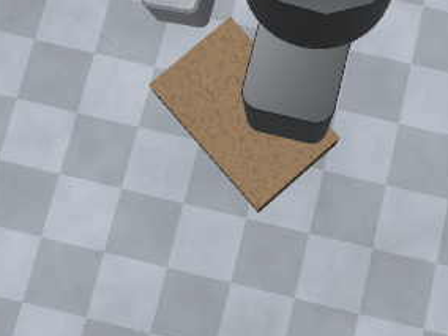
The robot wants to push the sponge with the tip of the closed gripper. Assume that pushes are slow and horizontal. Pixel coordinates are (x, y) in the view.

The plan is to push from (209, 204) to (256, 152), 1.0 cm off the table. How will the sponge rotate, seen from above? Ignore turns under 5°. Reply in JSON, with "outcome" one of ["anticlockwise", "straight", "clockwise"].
{"outcome": "anticlockwise"}
